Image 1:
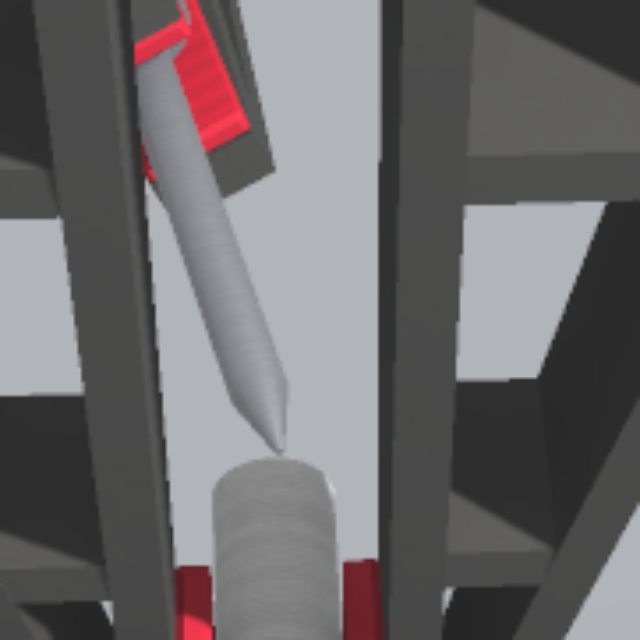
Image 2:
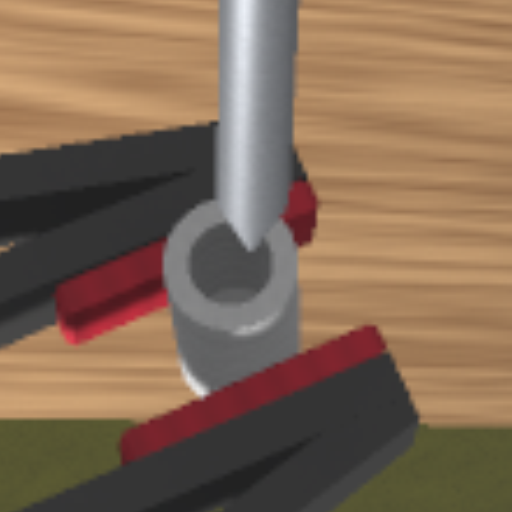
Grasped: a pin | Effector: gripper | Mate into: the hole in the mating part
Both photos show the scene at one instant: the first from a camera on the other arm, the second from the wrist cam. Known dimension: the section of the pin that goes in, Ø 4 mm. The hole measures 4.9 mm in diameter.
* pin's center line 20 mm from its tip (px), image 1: (213, 259)
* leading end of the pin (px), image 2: (251, 245)
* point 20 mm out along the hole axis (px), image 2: (221, 174)
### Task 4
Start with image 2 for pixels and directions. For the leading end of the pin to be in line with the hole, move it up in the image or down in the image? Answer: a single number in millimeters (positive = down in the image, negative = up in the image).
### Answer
-0.1
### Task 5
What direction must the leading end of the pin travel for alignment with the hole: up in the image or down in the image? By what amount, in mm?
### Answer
up, 0.1 mm
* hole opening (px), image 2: (230, 263)
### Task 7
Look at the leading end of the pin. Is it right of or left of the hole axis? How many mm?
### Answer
right, 1.3 mm
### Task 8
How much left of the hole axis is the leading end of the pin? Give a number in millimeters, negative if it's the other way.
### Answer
-1.3
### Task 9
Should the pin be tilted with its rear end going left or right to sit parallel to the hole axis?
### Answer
left
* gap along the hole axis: 4.5 mm
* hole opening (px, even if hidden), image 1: (273, 496)
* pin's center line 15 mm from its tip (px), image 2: (255, 115)
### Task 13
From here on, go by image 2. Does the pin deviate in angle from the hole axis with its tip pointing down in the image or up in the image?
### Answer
down
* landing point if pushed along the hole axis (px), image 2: (252, 264)
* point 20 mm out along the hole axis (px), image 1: (262, 263)
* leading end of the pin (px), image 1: (280, 452)
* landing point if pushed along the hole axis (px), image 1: (282, 506)
